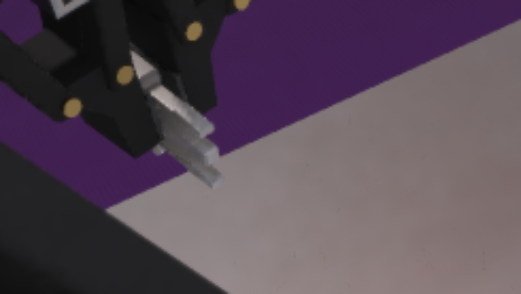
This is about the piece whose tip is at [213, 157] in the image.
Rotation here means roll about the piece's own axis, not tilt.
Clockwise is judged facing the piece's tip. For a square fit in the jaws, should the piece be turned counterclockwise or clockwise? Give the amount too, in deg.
Counterclockwise, 2°
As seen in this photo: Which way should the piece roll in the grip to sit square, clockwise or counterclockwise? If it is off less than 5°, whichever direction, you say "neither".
neither
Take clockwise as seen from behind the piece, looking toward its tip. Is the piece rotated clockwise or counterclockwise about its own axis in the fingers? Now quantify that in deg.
Counterclockwise, 2°
